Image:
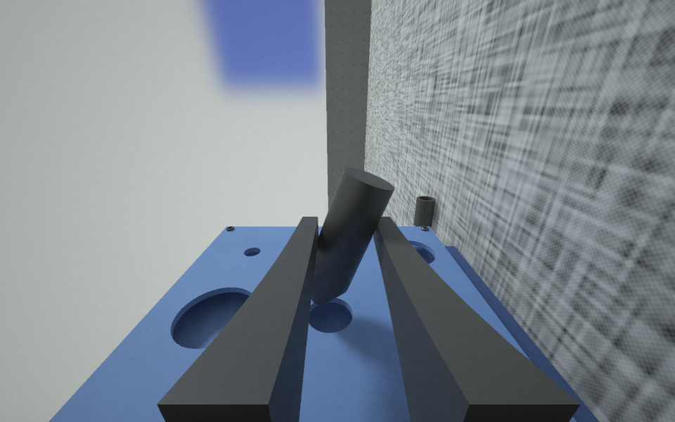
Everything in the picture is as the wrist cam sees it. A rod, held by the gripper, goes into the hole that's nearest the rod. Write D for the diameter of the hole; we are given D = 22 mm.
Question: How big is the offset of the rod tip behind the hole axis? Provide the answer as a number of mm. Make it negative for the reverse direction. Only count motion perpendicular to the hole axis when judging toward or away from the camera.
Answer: 0

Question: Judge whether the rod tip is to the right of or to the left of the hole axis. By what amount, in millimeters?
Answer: 5 mm left

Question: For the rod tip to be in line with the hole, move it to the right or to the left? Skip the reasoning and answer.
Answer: Right

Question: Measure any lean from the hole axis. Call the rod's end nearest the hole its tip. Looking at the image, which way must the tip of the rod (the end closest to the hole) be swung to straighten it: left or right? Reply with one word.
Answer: right

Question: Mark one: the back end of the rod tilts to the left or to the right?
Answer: right
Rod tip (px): (318, 298)
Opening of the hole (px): (329, 313)
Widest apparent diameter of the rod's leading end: 16 px
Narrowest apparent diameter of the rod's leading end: 11 px
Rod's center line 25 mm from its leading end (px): (336, 255)
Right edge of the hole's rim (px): (352, 312)
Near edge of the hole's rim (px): (330, 332)
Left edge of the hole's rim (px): (306, 314)
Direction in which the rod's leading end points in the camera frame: [-0.34, 0.87, 0.36]
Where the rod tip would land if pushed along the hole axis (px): (319, 314)
